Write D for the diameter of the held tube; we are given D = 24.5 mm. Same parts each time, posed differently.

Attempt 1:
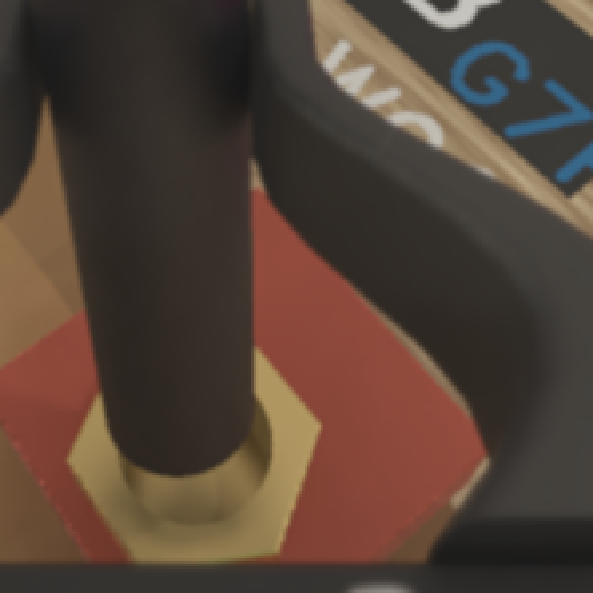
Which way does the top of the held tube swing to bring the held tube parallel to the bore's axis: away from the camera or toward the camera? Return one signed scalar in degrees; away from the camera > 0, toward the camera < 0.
-13.2

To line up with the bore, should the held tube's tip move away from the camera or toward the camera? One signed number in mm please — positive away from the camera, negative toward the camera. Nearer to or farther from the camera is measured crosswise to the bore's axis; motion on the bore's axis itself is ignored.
0.6
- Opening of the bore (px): (194, 441)

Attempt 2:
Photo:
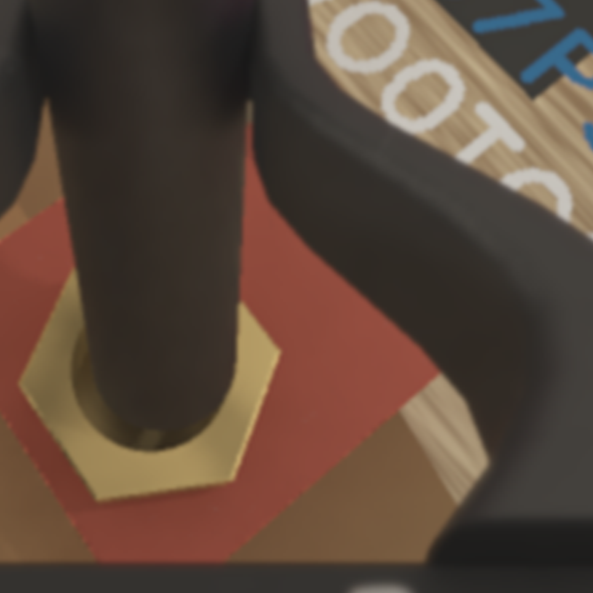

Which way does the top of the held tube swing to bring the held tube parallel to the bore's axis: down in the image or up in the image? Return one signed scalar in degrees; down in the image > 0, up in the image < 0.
17.0

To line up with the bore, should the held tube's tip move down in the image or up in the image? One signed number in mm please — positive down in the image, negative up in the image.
0.0
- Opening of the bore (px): (151, 366)

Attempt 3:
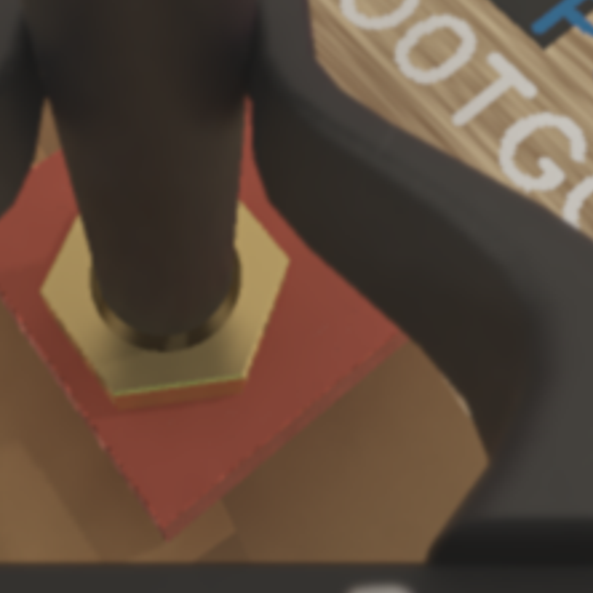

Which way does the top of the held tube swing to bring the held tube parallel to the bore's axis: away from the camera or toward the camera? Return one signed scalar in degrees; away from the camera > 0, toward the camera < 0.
0.0

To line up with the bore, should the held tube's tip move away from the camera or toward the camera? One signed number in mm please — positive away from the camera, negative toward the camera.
0.0
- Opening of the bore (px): (165, 274)

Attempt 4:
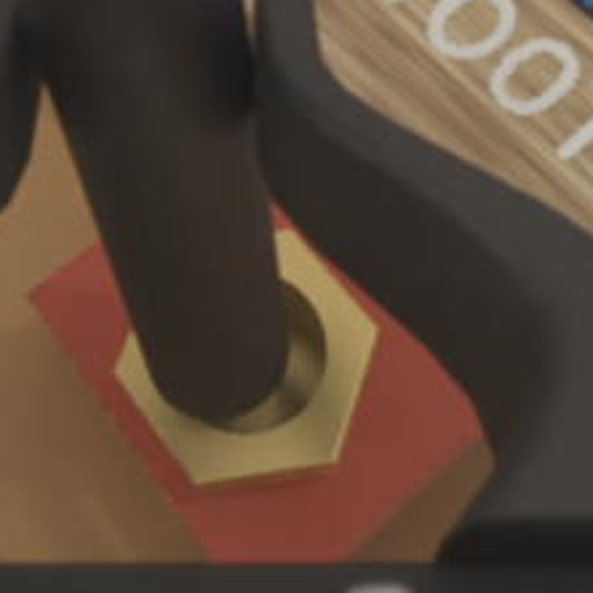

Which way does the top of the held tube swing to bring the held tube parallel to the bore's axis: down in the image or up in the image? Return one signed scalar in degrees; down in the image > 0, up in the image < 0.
11.7

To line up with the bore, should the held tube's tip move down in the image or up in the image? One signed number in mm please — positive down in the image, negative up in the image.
-0.7
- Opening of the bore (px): (245, 349)

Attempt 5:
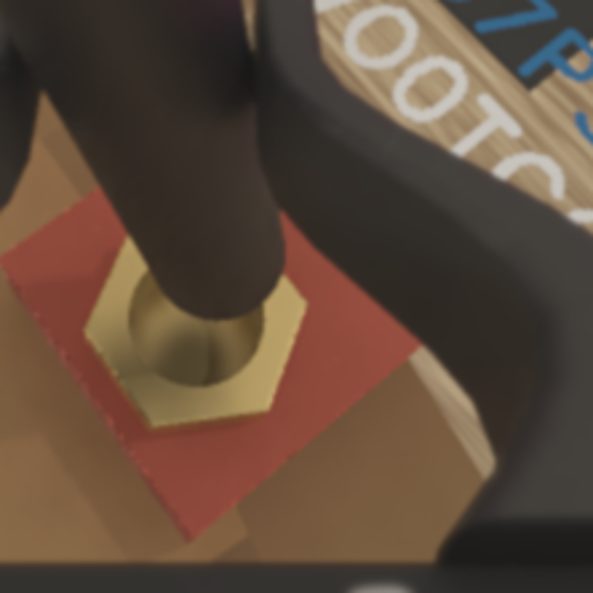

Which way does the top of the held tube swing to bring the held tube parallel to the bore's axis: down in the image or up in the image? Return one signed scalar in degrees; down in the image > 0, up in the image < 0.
1.1

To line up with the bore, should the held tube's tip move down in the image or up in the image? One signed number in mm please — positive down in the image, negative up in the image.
4.5
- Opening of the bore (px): (196, 316)

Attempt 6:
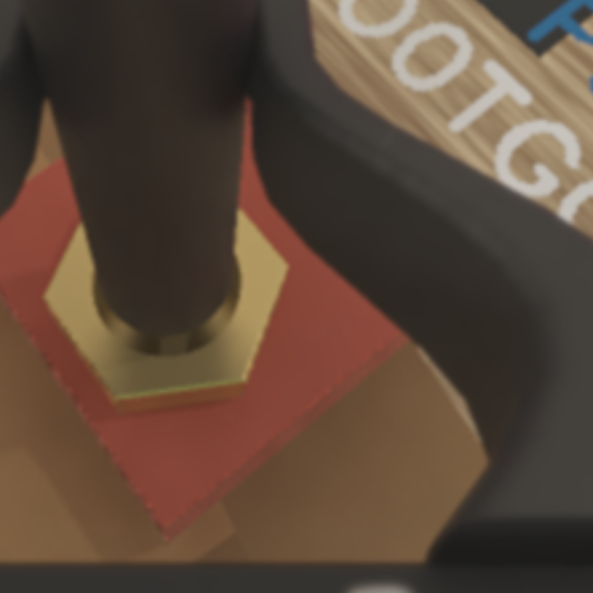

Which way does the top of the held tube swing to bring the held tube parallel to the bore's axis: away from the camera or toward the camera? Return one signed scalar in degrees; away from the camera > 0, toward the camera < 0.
0.0

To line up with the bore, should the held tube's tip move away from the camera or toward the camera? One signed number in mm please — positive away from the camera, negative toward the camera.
0.3
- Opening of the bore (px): (166, 280)

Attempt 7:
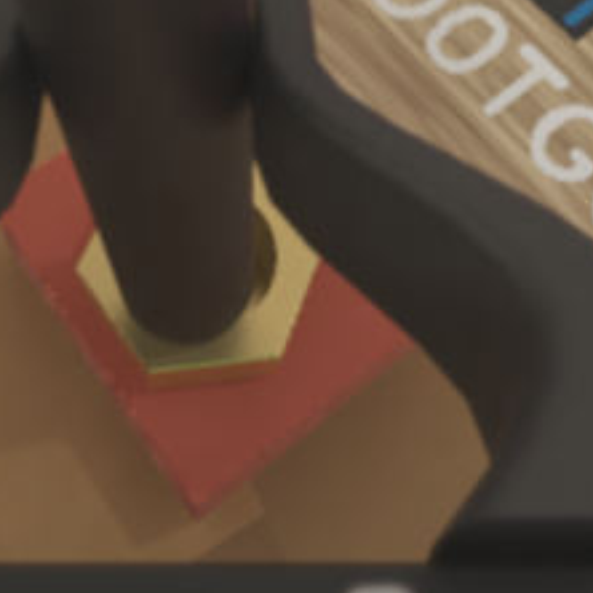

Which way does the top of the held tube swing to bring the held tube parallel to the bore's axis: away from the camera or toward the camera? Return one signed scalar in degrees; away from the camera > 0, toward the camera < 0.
-1.2

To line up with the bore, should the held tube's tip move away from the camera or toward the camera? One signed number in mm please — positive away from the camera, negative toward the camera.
5.0
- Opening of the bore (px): (201, 254)

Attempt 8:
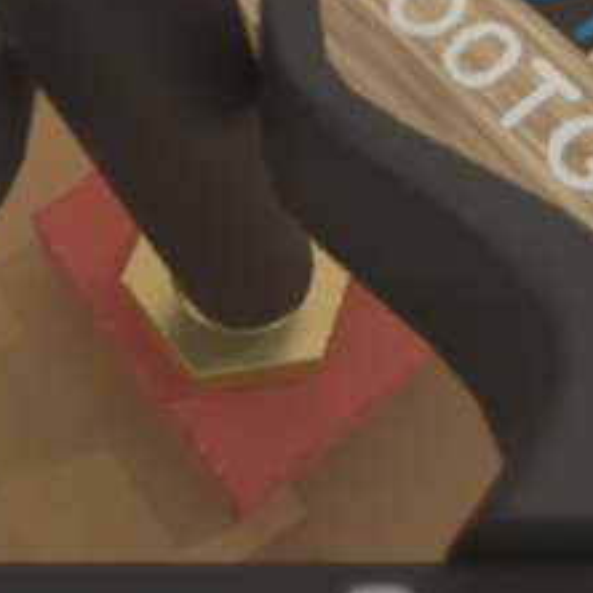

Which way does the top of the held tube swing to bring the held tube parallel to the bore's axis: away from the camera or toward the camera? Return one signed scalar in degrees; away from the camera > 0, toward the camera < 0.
3.5

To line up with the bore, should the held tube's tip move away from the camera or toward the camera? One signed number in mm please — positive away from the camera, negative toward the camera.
4.4
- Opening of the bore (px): (241, 261)
